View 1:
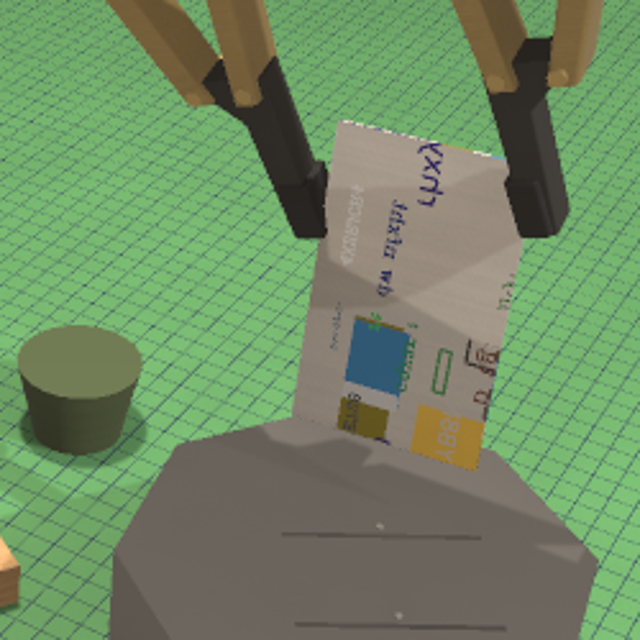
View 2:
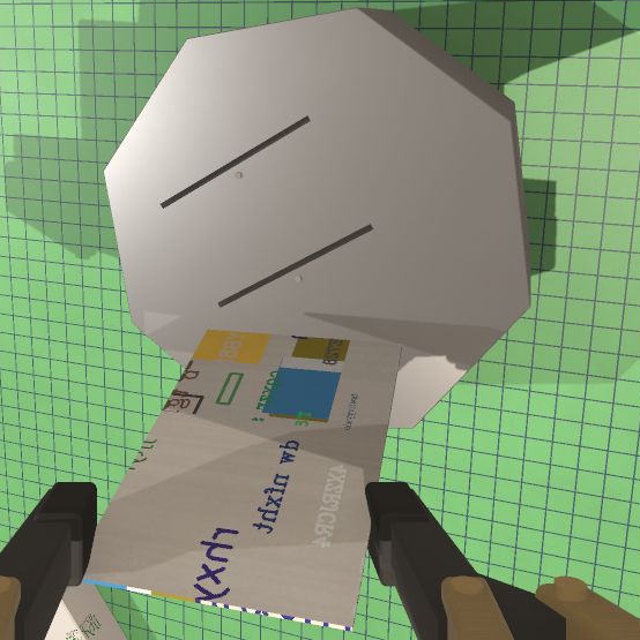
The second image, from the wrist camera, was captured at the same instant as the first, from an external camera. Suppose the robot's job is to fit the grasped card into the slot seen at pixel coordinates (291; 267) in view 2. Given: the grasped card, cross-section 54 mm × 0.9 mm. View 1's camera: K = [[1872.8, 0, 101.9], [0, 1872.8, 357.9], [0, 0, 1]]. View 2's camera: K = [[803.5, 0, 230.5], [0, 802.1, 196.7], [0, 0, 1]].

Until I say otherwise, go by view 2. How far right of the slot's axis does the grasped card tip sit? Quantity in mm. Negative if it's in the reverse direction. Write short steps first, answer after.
Leading end at [301, 337], slot at [291, 267]
Gap along the axis ≈ 20.3 mm
Pushed straight in, it lands at [319, 312]
Its miss has a component of 28.5 px right
Scale that way ≈ 3.3 px/mm
Offset = 28.5 / 3.3 = 8.6 mm
Answer: +8.6

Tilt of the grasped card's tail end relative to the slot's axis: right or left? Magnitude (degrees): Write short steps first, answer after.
Leading end at [301, 337]
50 mm back along its center line: [254, 464]
If it were straight, that would be at [240, 420]
The difference has a component of 12.1 px right
At about 4.43 px/mm, that's 12.1 / 4.43 = 2.7 mm
Its tail end leans asin(2.7 / 50) = 3° that way, so its leading end points left
Answer: right, 3°

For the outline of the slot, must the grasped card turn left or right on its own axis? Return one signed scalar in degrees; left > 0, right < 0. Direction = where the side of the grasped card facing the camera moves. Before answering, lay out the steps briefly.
Across its leading end, its midline runs from [212, 330] to [396, 344]
Matched to the slot, that would run from [228, 369] to [382, 301]
So it's rolled about 30° right
Answer: +30

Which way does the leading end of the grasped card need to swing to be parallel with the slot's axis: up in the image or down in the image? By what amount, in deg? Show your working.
Leading end at [301, 337]
50 mm back along its center line: [254, 464]
If it were straight, that would be at [240, 420]
The difference has a component of 44.2 px down in the image
At about 4.19 px/mm, that's 44.2 / 4.19 = 10.5 mm
Its tail end leans asin(10.5 / 50) = 12° that way, so its leading end points up in the image
Answer: down, 12°

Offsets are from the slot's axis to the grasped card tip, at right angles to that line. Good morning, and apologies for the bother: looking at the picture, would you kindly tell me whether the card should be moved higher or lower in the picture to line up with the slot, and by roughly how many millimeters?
Higher, by 13.0 mm
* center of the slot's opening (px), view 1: [381, 536]
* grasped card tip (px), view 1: [381, 442]
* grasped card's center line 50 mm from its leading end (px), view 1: [412, 273]
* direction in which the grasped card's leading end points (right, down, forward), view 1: [-0.10, 0.91, 0.40]
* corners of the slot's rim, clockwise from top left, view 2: [218, 302], [368, 224], [372, 230], [221, 307]
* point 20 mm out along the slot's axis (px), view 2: [271, 288]
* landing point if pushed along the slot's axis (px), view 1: [372, 499]

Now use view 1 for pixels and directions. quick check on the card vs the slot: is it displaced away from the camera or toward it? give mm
away from the camera, 15.0 mm

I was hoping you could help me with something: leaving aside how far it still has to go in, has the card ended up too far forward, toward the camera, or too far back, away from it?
back

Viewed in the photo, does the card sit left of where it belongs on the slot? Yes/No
Yes
